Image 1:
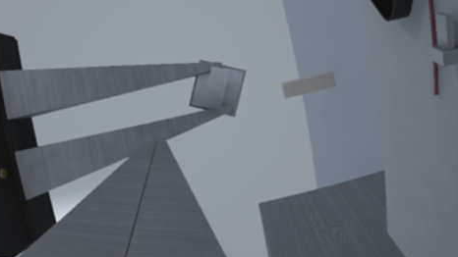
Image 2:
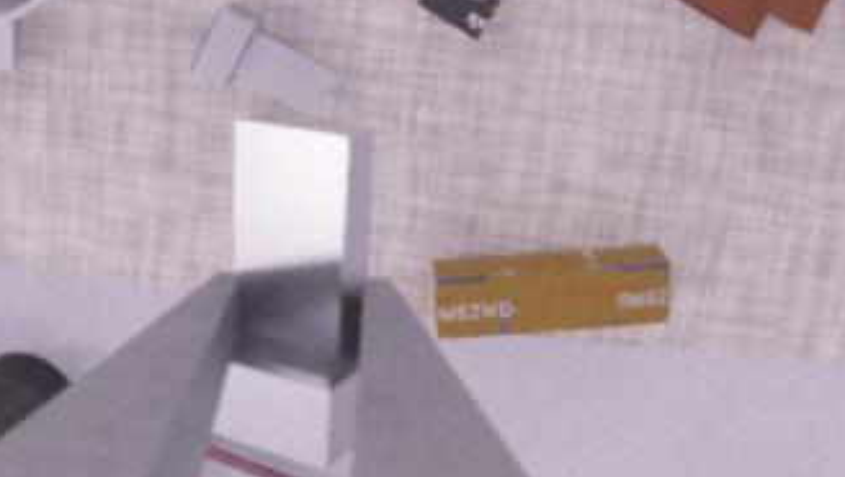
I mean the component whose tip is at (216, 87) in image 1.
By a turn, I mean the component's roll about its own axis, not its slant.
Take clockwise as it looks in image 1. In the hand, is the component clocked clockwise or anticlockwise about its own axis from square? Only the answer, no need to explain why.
clockwise
